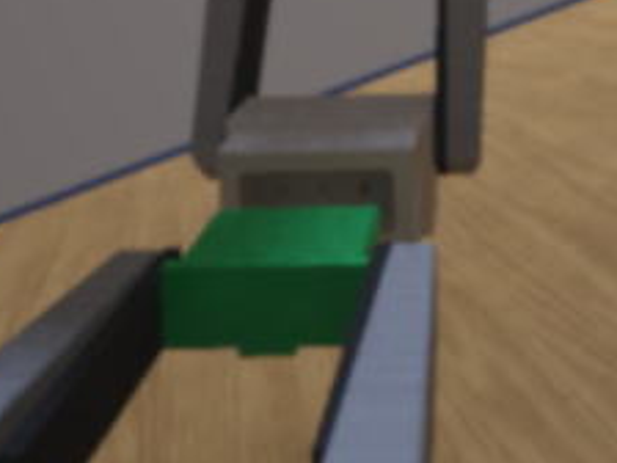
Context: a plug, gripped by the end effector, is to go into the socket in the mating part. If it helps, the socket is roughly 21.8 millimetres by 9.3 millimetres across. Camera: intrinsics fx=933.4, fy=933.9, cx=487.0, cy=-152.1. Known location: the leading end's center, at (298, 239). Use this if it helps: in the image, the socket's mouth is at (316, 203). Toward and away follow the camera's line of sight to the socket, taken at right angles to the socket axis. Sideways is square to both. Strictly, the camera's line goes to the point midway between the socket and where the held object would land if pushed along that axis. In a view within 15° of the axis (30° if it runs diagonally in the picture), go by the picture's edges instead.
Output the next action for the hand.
It's lined up and straight, so slide it straight in.
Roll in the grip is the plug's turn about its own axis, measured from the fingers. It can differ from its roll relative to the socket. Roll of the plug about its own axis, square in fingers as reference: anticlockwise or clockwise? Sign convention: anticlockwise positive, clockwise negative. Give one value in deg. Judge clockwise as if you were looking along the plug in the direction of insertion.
0
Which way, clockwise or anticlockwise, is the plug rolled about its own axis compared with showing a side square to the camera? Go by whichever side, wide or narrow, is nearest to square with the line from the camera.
Anticlockwise
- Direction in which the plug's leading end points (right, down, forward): [0.01, -0.01, 1.00]
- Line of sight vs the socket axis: 24 degrees
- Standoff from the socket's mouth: 12 mm
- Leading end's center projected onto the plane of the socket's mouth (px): (316, 203)
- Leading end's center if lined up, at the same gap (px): (298, 239)
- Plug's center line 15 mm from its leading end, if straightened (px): (269, 297)
